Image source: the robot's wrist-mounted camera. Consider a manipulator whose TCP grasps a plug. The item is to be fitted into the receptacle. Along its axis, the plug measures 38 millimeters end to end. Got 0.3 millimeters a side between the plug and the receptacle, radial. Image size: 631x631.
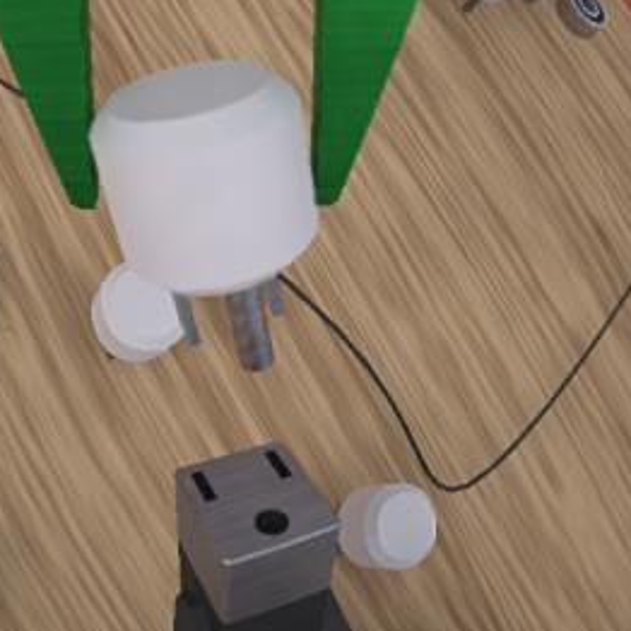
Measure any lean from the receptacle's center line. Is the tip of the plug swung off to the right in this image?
Yes.
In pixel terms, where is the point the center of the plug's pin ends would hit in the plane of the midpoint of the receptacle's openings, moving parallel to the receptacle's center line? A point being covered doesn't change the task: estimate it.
(240, 464)
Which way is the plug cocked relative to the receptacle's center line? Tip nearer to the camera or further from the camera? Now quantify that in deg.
further, 4°
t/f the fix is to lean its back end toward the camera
false
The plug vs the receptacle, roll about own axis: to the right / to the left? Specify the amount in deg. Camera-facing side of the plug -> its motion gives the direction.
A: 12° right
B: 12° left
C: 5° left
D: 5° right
C
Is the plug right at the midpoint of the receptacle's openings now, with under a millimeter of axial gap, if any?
no
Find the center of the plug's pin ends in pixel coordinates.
(243, 339)
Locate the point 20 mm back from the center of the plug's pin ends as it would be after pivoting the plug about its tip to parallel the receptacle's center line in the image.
(245, 210)
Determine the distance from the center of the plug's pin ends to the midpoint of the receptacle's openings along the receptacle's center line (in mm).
25 mm
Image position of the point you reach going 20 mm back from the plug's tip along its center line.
(215, 217)
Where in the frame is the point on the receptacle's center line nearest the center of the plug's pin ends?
(260, 369)
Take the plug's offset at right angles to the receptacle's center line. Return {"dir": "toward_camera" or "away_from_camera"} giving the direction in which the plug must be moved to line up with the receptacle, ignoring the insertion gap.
{"dir": "toward_camera"}
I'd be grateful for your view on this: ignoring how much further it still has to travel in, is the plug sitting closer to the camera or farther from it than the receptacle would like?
farther
